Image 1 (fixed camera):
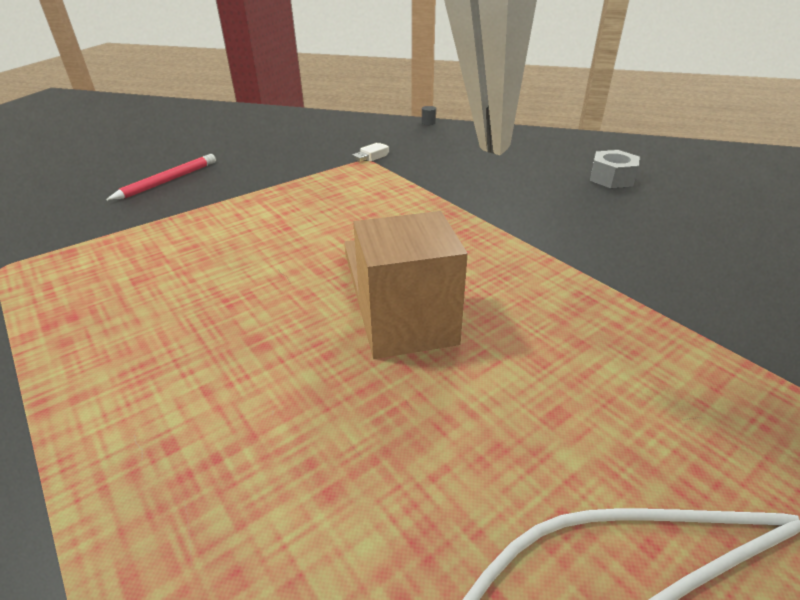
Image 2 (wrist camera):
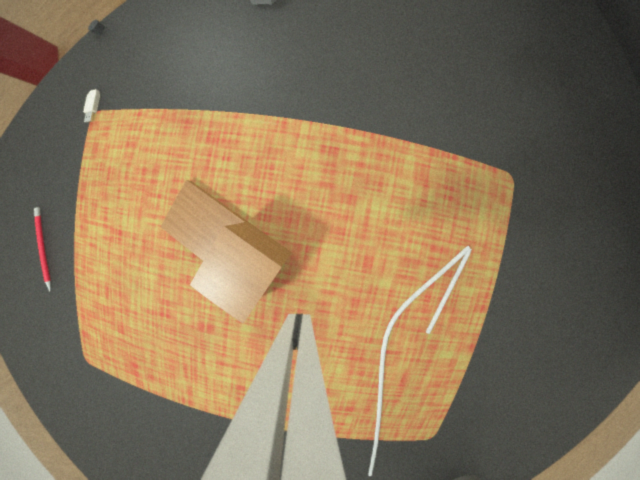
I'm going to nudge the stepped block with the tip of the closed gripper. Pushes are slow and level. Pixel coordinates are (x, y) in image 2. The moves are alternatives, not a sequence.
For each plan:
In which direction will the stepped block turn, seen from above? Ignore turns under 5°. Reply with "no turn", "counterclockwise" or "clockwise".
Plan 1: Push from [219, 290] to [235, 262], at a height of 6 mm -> no turn
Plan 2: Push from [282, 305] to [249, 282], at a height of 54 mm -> no turn
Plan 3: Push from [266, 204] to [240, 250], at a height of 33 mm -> no turn
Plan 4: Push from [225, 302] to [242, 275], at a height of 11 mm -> counterclockwise
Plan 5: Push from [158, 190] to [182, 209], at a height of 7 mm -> no turn
